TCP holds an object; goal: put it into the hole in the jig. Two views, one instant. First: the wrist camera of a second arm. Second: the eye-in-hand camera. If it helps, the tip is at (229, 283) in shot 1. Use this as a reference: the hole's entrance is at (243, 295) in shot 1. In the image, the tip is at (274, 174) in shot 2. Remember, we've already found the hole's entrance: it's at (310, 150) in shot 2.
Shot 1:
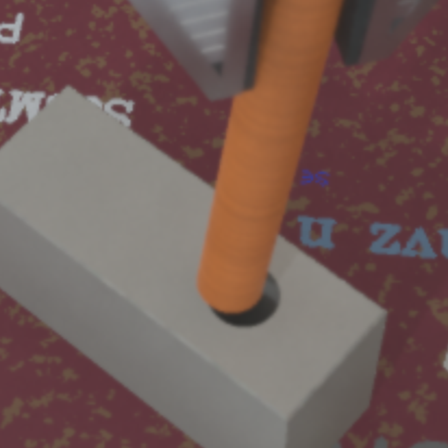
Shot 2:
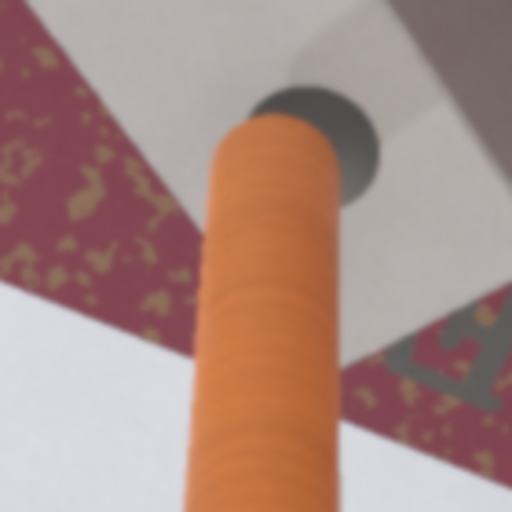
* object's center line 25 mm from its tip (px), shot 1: (256, 171)
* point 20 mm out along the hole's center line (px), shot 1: (246, 214)
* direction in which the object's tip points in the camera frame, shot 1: [-0.06, 0.52, 0.85]
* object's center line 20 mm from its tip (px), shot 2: (268, 332)
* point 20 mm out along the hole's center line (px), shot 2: (269, 302)
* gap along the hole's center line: 3.8 mm
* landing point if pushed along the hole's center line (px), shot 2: (282, 147)
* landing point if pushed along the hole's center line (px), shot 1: (229, 297)
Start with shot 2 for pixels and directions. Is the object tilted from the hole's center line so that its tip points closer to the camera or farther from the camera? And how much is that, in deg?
2° farther
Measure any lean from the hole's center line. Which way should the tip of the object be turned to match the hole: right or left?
Right
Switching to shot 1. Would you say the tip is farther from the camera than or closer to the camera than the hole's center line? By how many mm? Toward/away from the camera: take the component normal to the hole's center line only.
0.5 mm closer
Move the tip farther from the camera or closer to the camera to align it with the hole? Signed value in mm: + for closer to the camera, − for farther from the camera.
-0.5
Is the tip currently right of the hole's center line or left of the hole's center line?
left
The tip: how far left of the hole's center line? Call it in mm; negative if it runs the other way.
1.8
